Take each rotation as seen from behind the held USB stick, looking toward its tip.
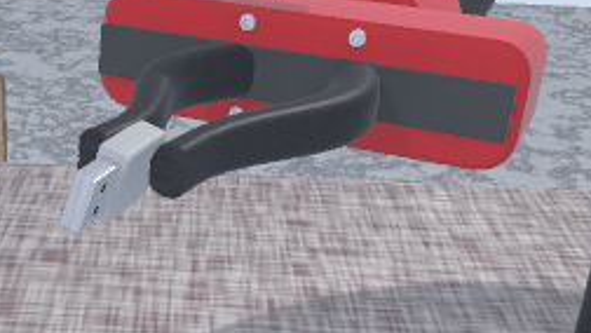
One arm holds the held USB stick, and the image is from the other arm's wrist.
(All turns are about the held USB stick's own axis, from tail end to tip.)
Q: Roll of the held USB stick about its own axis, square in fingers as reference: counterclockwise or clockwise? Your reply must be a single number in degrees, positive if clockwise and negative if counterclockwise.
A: -16
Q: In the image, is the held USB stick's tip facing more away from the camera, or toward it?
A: Toward
